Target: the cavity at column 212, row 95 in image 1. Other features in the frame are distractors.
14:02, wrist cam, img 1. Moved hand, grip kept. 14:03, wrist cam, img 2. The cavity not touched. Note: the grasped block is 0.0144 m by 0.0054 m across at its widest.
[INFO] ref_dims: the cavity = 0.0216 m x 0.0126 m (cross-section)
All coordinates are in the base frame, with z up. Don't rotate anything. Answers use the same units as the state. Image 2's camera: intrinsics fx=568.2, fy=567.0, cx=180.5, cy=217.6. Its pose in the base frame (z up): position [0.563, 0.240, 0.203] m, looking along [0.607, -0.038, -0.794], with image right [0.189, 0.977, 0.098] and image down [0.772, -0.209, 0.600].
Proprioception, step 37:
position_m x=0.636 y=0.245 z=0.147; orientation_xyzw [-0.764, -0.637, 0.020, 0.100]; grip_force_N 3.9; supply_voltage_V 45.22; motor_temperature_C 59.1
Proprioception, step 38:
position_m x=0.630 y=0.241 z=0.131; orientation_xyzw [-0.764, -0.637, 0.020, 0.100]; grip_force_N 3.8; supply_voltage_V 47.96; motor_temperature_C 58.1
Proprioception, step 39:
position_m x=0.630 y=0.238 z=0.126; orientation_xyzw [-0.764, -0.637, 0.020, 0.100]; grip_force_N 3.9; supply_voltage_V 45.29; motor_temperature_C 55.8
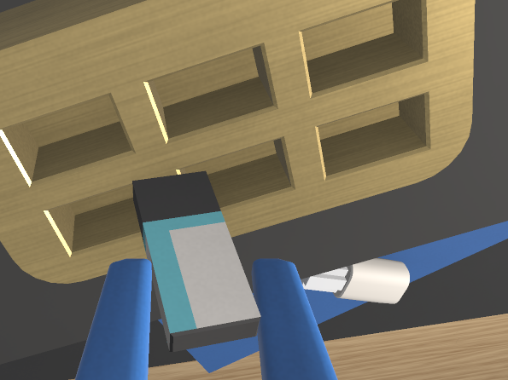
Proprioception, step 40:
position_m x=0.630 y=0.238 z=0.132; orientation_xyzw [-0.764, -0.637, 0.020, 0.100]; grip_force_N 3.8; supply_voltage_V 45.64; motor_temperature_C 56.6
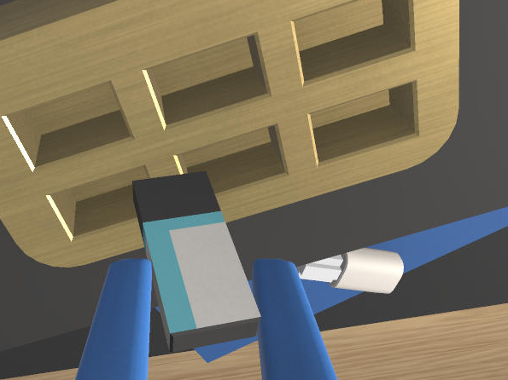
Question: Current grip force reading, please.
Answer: 3.8 N

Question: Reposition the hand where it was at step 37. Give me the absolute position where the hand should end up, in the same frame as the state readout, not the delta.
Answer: x=0.636 y=0.245 z=0.147

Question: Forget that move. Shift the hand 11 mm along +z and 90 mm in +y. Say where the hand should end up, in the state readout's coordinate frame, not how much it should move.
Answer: x=0.630 y=0.328 z=0.143
